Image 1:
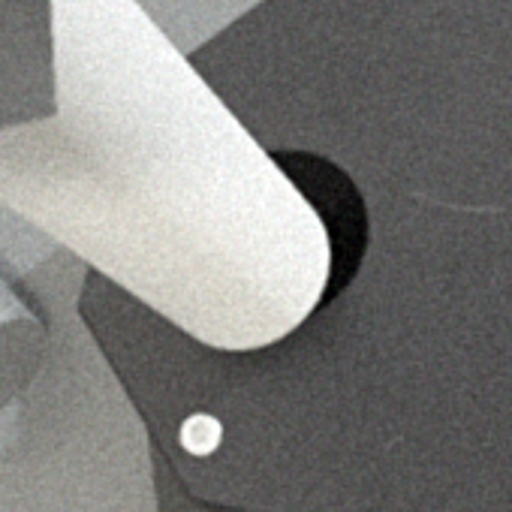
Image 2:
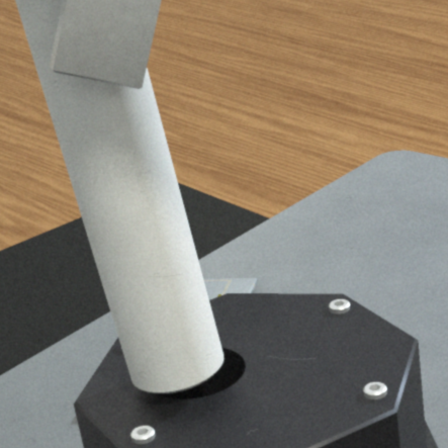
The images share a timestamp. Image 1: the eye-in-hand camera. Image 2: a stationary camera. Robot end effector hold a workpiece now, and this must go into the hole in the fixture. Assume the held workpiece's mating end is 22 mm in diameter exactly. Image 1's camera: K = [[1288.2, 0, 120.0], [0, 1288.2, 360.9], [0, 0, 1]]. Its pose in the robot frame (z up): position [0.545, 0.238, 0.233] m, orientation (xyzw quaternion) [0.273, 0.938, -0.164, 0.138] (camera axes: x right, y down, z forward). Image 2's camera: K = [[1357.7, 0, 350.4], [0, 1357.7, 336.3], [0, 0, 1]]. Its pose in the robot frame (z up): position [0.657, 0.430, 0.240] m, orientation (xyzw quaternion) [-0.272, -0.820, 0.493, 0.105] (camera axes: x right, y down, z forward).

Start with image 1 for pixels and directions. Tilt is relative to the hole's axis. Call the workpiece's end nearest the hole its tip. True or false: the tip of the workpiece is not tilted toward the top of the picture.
True
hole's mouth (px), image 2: (195, 371)
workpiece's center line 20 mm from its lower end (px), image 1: (186, 213)
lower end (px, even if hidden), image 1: (247, 268)
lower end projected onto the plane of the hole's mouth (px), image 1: (255, 277)

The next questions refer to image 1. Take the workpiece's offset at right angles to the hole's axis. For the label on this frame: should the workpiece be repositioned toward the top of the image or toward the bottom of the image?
Top

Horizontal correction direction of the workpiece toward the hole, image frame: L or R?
R

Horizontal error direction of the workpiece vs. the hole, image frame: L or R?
L
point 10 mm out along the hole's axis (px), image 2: (188, 335)
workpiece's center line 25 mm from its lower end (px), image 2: (151, 275)

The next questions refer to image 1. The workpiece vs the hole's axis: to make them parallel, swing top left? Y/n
no
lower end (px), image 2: (178, 370)
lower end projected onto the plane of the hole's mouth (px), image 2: (181, 385)
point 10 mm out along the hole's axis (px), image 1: (257, 209)
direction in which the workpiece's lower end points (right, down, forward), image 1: [0.43, 0.25, 0.87]
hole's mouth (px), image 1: (277, 235)

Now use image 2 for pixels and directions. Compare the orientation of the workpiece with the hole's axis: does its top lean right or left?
left

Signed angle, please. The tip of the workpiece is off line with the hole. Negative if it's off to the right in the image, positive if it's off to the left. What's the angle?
-4.8°
